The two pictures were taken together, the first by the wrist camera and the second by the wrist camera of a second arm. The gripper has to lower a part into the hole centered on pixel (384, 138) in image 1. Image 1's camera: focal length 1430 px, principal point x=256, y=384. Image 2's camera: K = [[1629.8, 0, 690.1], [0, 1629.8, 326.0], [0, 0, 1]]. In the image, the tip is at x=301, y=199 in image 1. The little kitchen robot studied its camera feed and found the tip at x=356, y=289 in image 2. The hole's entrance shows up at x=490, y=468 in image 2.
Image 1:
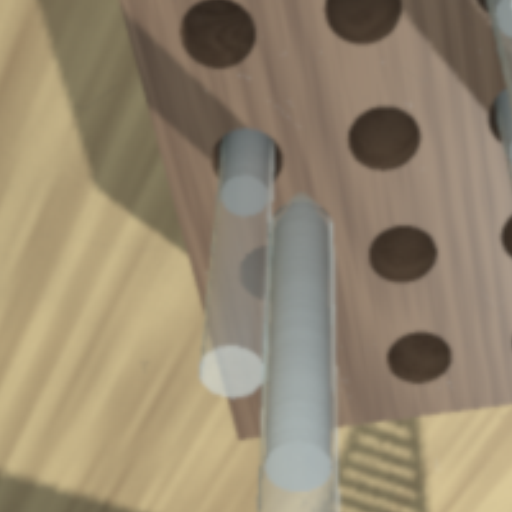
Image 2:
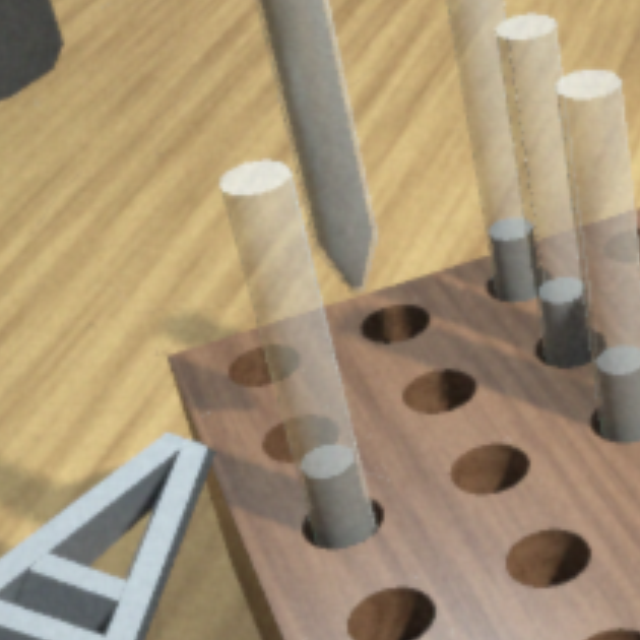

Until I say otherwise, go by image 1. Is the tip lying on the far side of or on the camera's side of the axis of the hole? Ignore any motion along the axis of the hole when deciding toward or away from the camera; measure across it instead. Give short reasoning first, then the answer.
Image 1: tip at x=301, y=199, hole at x=384, y=138
Image 2: tip at x=356, y=289, hole at x=490, y=468
Let g be the gap along the axis, d the offset away from image 1's camera, and s the offset to the right in image 1
s ≈ -12.0 mm
In image 1 it looks 6.8 mm out along the axis: 0.48 g + 0.87 d + 0.05 s = 6.8
In image 2 it looks 26.2 mm out along the axis: 0.79 g - 0.61 d + 0.08 s = 26.2
Solving: g = 28.7 mm, d = -7.3 mm
=> Camera's side
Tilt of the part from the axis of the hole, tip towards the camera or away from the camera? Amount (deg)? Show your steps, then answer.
Tip at x=301, y=199
50 mm back along its center line: x=298, y=444
If it were straight, that would be at x=298, y=444
The difference has a component of 0.0 px towards the camera
At about 7.16 px/mm, that's 0.0 / 7.16 = 0.0 mm
Its back end leans asin(0.0 / 50) = 0° that way
=> 0 degrees
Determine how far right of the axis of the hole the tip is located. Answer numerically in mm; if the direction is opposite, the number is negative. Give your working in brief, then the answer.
Tip at x=301, y=199, hole at x=384, y=138
Gap along the axis ≈ 28.8 mm
Pushed straight in, it lands at x=302, y=98
Its miss has a component of 79.8 px left
Scale that way ≈ 6.67 px/mm
Offset = 79.8 / 6.67 = 12.0 mm
=> -12.0
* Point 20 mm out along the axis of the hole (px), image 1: x=389, y=208
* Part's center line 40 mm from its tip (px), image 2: x=292, y=3
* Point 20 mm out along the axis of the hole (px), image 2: x=468, y=351
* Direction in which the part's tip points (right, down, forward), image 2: [0.07, 0.82, 0.56]
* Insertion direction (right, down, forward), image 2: [0.07, 0.82, 0.56]
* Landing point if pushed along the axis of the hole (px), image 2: x=395, y=460
